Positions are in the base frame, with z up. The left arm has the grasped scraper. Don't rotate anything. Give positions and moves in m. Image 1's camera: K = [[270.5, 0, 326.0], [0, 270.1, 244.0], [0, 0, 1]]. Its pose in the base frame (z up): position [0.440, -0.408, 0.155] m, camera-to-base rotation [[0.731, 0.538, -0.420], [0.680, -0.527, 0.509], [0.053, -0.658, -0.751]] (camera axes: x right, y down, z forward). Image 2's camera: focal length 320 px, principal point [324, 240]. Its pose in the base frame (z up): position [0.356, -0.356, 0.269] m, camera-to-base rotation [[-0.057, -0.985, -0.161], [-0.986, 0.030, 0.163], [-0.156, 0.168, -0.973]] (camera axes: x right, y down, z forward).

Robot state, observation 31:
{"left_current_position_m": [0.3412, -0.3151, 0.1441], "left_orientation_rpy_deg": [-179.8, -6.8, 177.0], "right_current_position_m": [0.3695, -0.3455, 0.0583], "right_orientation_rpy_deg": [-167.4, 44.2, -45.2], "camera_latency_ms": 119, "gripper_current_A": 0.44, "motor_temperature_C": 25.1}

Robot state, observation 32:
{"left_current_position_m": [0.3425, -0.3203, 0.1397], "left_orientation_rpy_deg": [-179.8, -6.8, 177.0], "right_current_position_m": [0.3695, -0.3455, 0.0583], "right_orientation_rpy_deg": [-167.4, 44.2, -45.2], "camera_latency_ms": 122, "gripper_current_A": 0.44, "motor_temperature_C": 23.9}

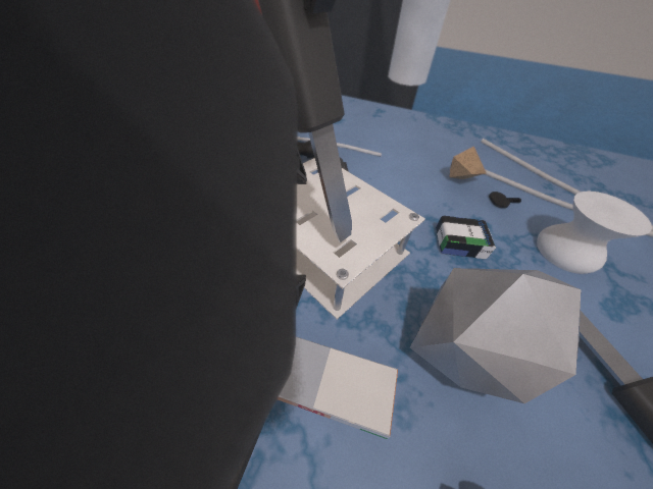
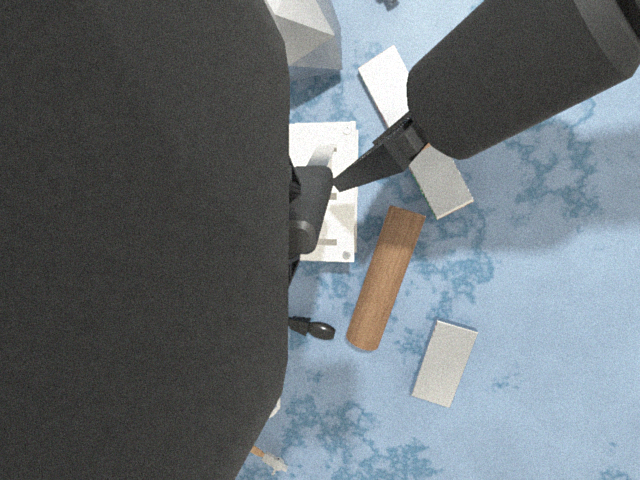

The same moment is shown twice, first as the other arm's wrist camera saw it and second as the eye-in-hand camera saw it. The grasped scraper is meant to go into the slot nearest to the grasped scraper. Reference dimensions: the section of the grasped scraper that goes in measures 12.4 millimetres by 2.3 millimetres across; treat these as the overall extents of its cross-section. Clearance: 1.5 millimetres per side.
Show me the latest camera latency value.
122 ms

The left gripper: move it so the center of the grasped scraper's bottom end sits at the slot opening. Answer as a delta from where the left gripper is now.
[0.0000, 0.0015, -0.0095]
